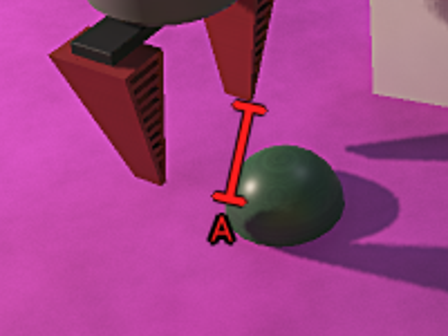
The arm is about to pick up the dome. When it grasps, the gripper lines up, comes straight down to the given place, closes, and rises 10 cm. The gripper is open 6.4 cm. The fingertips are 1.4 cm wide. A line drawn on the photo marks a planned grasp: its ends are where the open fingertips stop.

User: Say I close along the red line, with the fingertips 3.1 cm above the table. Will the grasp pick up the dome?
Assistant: No.
